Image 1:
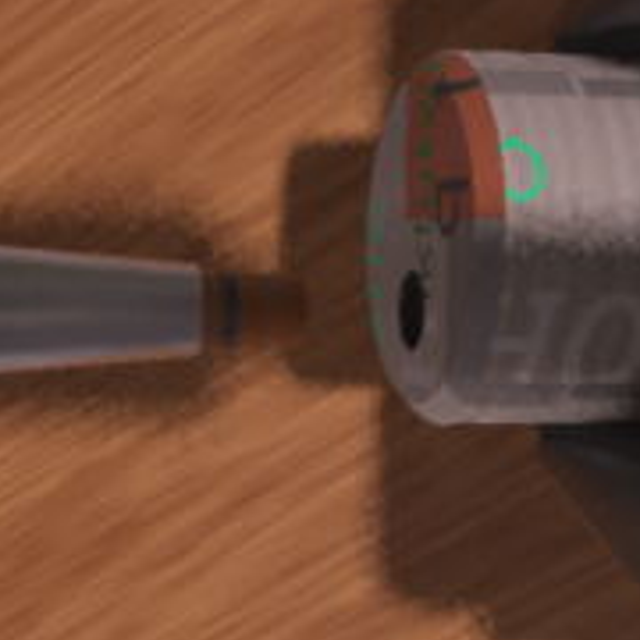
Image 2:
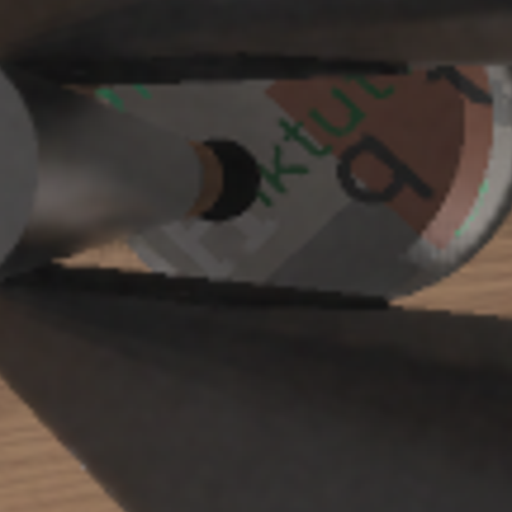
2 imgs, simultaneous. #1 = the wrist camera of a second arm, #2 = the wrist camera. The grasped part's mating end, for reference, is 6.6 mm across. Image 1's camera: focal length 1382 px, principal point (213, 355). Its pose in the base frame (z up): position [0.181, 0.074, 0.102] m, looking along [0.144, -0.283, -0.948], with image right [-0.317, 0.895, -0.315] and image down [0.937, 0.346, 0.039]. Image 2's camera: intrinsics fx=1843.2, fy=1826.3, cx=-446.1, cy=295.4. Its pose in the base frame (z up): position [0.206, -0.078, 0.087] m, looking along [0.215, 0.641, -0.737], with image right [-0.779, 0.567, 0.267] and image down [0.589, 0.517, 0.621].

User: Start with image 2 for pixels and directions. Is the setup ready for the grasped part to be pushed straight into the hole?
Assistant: Yes. It's lined up and straight, so slide it straight in.
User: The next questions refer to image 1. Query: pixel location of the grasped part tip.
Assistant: (299, 310)
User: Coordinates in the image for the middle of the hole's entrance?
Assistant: (411, 310)
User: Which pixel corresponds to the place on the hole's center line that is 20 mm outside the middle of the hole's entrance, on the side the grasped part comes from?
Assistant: (192, 309)
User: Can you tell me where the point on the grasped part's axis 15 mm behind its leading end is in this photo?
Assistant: (131, 309)
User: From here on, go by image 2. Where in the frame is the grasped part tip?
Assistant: (183, 179)
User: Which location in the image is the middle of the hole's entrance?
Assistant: (217, 180)
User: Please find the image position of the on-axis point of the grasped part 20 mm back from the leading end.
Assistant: (106, 176)
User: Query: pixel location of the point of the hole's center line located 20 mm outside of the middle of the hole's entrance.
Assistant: (148, 178)
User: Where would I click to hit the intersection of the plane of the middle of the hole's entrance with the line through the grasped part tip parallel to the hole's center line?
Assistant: (217, 180)
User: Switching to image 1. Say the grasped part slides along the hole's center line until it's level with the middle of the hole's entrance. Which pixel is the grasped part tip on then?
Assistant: (411, 310)
